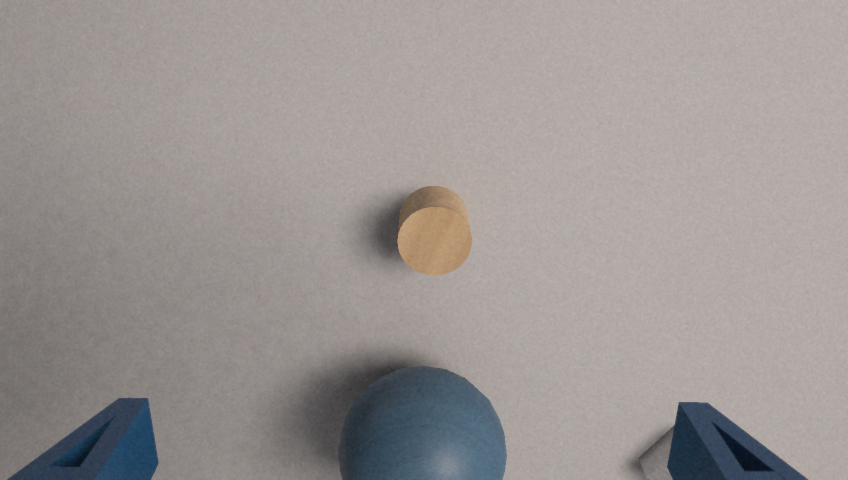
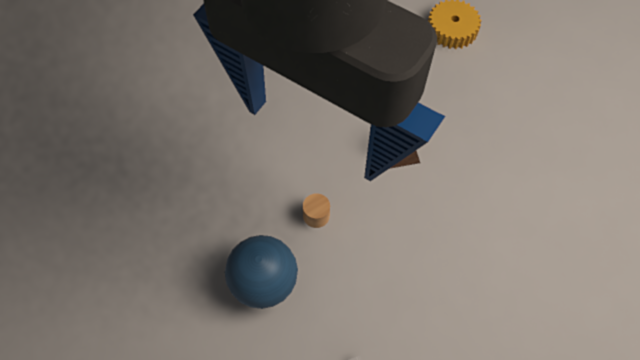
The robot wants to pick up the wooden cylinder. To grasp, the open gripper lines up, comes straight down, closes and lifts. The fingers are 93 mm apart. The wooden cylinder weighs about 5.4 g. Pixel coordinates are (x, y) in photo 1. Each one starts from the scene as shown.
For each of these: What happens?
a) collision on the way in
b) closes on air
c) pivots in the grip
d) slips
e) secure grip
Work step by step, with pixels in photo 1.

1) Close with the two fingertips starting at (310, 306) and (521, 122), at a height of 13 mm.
Way in: clear.
The fingers overlap it by 8 mm from their tips.
Width at the pads: 23 mm
Once gripped, the pads press on it about 5° from head-on.
Weight: about 5.4 g
Center of mass: (434, 229), 7 mm horizontally from the middle of where it's gripped
The pads can hold that.
Answer: e

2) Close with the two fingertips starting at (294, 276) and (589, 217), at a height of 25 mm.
Way in: clear.
Between the pads: nothing. They close 4 mm short of it.
Answer: b
